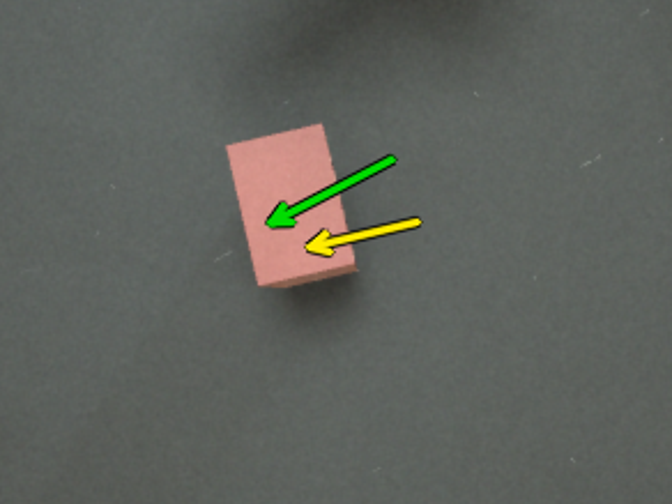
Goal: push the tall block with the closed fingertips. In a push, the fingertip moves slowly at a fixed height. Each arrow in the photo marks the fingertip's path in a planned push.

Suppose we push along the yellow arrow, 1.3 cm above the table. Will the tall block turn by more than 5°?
Yes.
